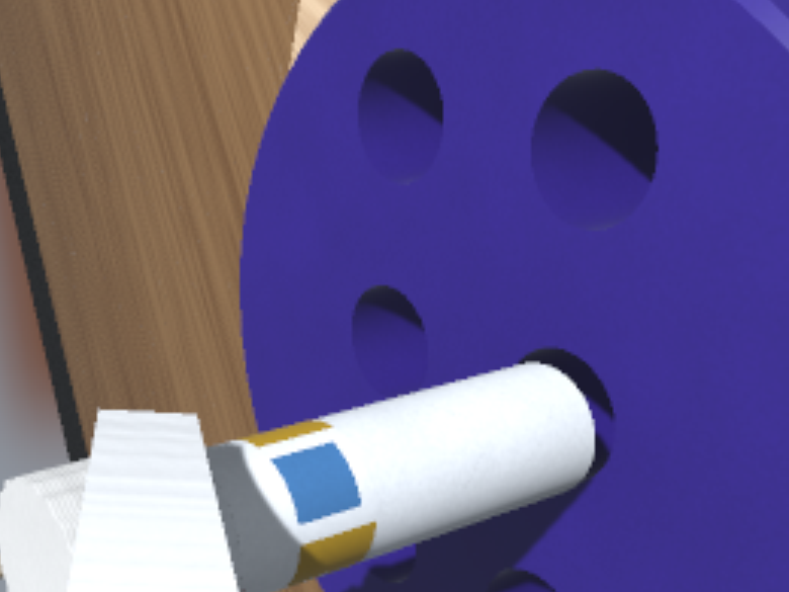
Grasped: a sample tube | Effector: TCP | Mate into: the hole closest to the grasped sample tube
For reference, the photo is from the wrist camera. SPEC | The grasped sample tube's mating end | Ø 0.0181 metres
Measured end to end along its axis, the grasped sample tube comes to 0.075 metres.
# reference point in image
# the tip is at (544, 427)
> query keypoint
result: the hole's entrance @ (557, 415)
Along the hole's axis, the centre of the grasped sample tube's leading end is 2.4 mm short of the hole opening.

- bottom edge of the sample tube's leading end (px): (564, 484)
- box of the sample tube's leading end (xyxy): [498, 368, 594, 485]
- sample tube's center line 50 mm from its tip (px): (236, 521)
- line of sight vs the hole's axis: 46 deg
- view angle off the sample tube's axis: 44 deg
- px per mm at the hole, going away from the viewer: 5.5
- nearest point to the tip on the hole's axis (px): (544, 420)
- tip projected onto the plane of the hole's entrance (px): (557, 423)
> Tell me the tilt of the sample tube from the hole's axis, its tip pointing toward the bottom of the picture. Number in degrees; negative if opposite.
1
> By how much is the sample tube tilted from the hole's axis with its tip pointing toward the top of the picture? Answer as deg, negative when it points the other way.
-1
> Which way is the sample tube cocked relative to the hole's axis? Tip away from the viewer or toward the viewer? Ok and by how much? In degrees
away, 2 deg
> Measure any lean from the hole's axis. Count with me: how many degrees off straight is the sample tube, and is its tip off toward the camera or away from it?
2 degrees, away from the camera.
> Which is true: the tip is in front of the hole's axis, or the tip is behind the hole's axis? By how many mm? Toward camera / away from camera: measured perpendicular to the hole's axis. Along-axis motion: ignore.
0 mm
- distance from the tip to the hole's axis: 1 mm
